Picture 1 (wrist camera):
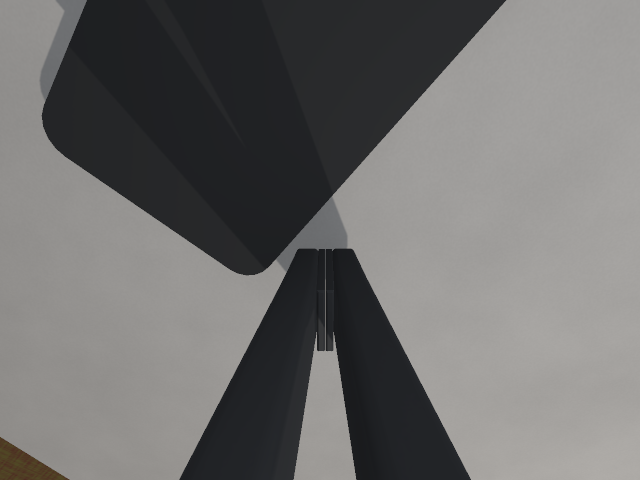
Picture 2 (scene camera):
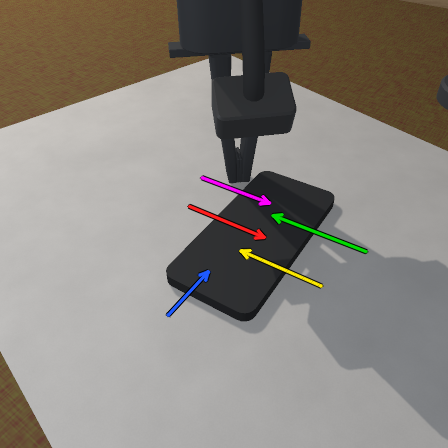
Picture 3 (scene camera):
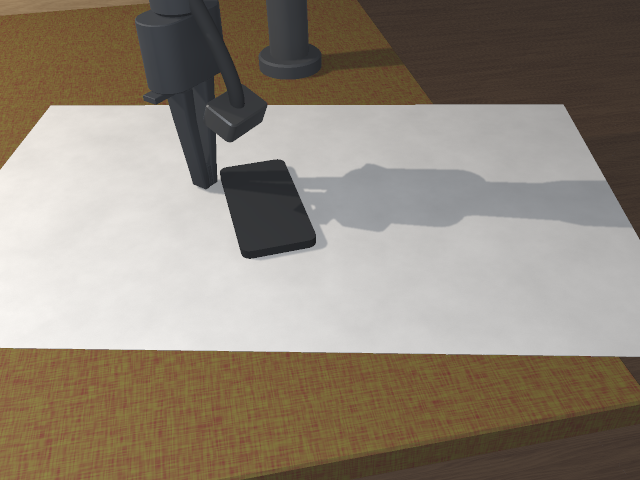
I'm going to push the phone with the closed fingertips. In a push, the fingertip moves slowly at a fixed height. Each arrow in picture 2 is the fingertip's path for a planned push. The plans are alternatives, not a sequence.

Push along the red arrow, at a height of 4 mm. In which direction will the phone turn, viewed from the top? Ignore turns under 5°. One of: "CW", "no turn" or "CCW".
no turn

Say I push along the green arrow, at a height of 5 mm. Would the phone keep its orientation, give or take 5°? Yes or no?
No
